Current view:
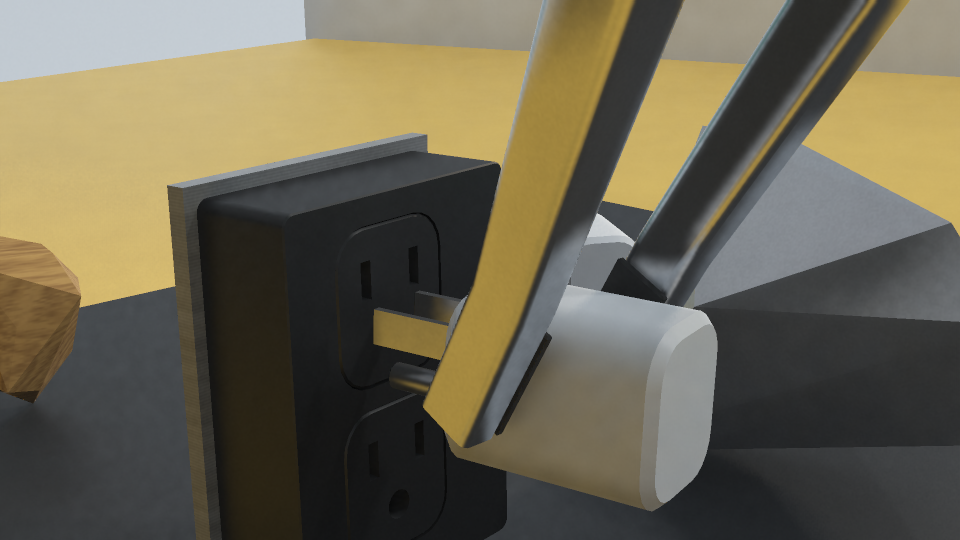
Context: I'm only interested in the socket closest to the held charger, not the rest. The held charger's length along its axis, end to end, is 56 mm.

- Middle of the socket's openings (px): (391, 300)
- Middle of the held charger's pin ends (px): (394, 343)
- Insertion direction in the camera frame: [-0.78, -0.15, 0.61]
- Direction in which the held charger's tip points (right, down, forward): [-0.85, -0.17, 0.49]
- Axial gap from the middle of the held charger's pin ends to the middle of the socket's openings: 5.5 mm
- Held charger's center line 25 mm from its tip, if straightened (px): (505, 371)
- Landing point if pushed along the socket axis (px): (372, 338)
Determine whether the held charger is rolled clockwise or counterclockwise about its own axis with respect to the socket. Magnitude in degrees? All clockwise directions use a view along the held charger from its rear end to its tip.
1 deg clockwise
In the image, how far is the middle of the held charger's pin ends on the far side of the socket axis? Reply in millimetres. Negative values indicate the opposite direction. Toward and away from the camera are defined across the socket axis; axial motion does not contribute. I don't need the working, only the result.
-2.6
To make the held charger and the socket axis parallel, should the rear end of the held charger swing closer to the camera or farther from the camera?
Closer
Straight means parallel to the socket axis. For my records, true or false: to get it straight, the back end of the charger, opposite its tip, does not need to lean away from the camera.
True
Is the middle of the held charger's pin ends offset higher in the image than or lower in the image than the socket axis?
Lower
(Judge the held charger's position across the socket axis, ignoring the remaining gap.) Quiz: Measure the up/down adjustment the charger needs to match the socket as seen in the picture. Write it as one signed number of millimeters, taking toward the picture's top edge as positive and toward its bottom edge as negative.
+7.4 mm
